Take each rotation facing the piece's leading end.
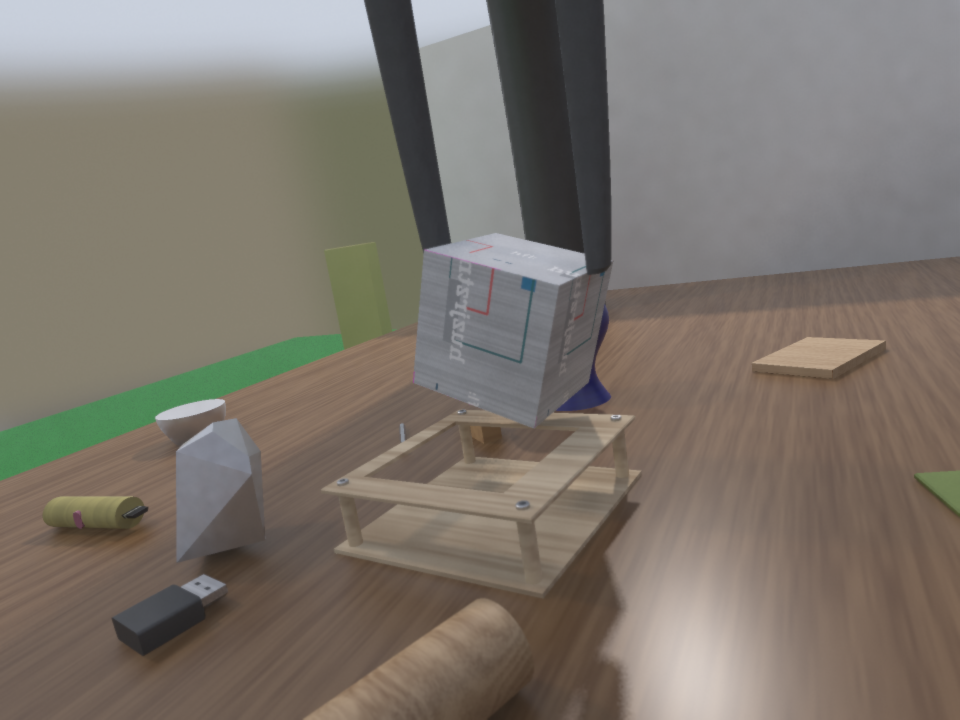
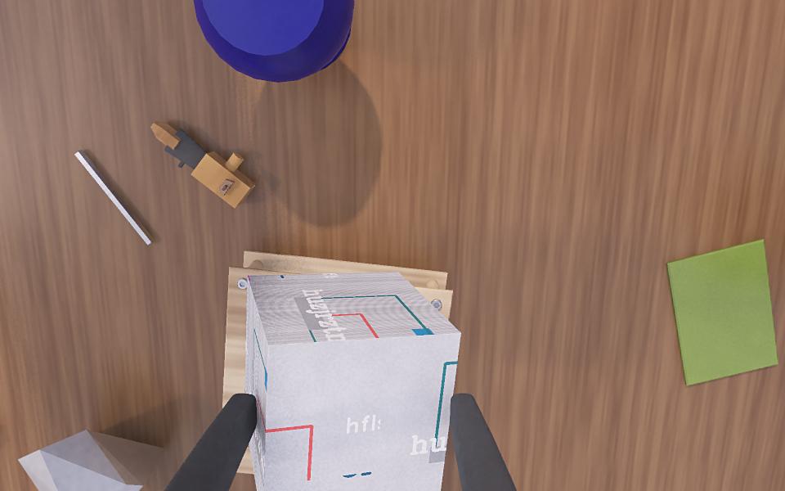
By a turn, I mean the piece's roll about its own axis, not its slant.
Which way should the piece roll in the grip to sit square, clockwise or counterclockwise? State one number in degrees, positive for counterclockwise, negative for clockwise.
-5
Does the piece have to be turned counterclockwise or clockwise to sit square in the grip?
clockwise
